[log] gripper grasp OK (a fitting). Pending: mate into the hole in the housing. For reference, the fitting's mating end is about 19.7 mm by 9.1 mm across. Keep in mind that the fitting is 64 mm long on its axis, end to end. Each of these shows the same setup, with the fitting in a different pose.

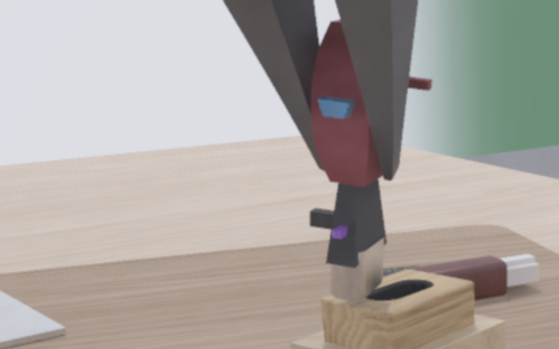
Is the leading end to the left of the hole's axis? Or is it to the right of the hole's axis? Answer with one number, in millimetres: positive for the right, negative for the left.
-10.7
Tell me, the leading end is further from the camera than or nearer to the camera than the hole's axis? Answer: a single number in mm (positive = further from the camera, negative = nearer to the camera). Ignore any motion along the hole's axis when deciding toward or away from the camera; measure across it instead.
-10.6
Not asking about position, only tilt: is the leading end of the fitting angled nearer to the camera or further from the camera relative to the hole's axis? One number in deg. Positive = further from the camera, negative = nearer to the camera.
+4

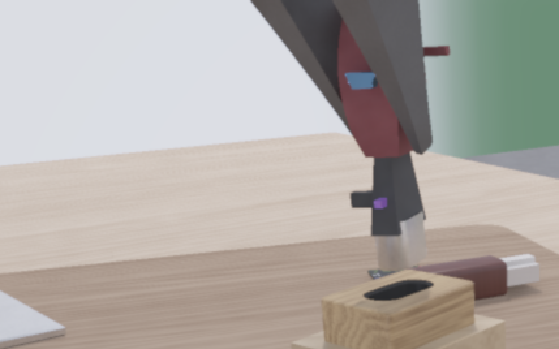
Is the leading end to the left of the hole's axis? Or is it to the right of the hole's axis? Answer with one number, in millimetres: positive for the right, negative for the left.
+1.4
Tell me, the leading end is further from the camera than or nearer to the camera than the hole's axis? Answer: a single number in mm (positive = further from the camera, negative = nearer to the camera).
-1.2
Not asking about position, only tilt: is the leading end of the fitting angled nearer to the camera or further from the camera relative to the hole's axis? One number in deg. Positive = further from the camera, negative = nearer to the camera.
-2

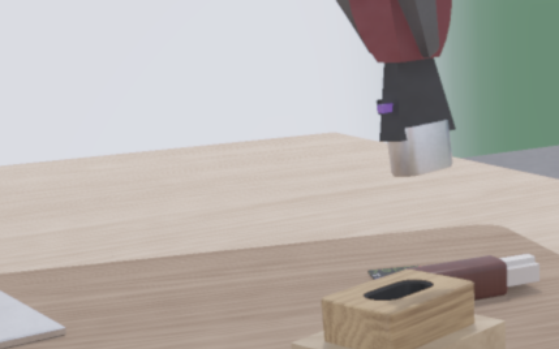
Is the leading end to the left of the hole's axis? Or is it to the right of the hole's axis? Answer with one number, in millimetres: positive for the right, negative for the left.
+7.7
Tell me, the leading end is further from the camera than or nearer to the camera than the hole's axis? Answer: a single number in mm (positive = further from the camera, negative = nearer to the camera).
+9.7
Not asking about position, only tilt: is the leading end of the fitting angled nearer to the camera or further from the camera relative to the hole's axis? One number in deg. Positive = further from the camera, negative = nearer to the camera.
-2

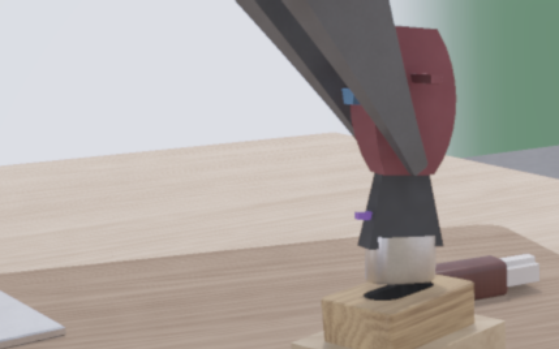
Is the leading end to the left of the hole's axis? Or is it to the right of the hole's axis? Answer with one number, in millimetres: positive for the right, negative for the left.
+0.5
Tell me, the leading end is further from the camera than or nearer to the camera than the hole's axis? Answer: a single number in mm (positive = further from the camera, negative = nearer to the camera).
+2.8
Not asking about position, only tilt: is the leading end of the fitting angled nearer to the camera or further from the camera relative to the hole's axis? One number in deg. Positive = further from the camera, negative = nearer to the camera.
-5

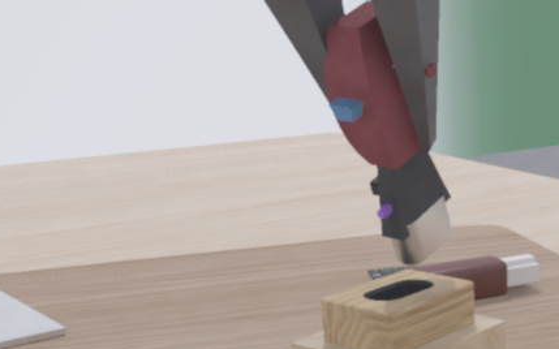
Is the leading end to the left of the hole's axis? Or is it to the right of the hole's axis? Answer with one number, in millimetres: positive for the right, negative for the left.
+7.4
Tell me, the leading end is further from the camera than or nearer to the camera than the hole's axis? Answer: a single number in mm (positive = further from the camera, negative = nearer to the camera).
+9.5
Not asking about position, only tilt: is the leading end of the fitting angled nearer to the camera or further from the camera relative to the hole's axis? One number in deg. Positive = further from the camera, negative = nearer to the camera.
+19
